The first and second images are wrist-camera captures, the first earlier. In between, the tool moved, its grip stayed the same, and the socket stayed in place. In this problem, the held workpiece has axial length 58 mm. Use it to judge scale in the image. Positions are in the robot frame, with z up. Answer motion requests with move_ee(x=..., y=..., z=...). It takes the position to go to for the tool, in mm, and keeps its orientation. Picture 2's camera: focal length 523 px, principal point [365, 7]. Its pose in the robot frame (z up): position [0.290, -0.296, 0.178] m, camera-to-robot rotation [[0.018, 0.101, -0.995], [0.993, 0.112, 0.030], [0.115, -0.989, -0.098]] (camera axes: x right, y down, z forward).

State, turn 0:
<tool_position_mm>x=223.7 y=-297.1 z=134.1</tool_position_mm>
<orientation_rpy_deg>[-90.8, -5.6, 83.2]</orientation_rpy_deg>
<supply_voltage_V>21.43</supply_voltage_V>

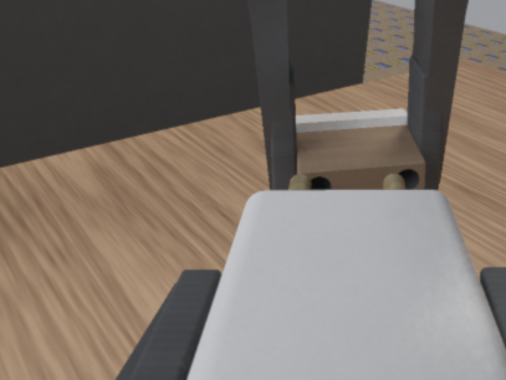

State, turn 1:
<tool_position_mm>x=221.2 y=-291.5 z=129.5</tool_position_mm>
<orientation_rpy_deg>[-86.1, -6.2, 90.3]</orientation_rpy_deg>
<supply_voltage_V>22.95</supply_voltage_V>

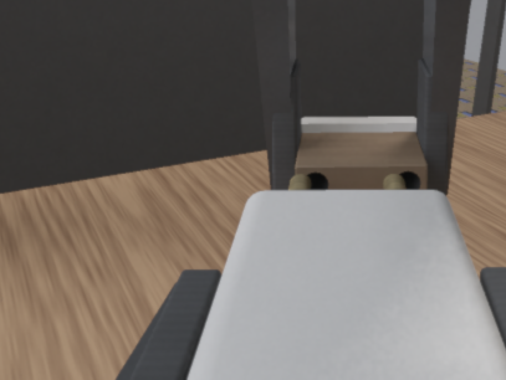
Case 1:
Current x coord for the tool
221.2
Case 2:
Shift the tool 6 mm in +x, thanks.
move_ee(x=227.2, y=-291.5, z=129.5)
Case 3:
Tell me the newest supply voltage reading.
22.95 V
